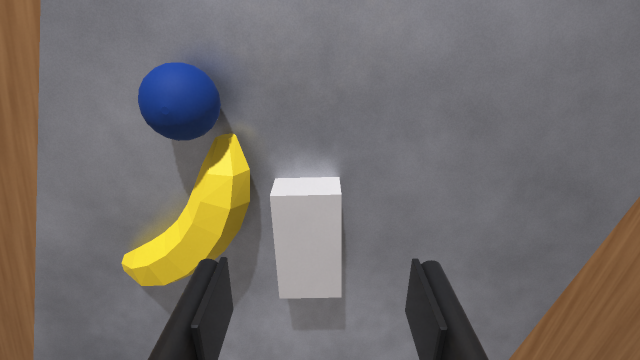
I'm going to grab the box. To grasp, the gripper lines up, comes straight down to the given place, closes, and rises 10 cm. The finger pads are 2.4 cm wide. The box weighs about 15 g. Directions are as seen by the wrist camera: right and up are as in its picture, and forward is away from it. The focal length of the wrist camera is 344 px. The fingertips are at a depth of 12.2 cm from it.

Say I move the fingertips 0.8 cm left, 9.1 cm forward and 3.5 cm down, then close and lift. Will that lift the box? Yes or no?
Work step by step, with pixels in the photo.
Open fingertips: [255, 295] and [357, 296]
Their height above the table: 1.5 cm
Way in: clear.
The fingers overlap it by 0.8 cm from their tips.
Width at the pads: 3.6 cm
Once gripped, the pads press on it head-on.
Weight: about 15 g
Center of mass: [308, 238], 3.2 cm horizontally from the middle of where it's gripped
The pads can hold that.
Answer: Yes
